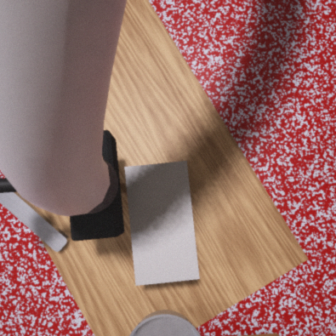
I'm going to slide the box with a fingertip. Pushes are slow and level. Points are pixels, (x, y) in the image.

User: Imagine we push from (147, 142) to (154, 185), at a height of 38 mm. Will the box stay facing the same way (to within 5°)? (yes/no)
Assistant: yes
